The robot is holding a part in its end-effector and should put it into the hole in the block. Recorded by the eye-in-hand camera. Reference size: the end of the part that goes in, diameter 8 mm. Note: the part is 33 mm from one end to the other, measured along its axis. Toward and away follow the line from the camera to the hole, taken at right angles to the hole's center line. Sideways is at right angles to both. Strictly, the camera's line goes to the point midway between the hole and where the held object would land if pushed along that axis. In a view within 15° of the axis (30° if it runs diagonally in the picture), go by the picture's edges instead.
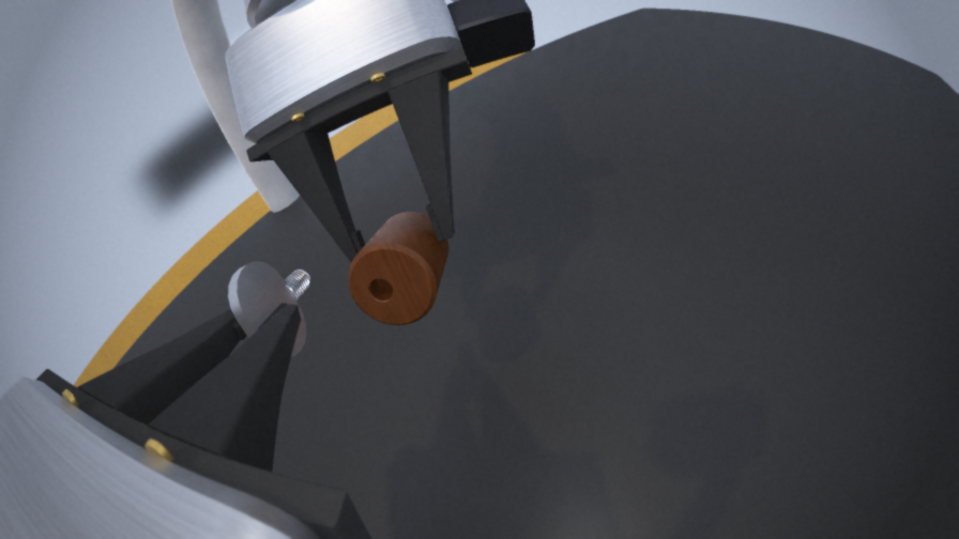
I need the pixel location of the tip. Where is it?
(302, 279)
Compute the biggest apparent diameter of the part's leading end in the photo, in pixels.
22 px
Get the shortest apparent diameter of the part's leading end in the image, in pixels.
16 px
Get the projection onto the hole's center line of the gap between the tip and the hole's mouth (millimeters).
2.6 mm
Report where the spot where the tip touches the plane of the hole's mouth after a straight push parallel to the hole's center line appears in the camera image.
(305, 275)
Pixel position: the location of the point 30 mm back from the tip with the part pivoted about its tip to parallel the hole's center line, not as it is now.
(257, 326)
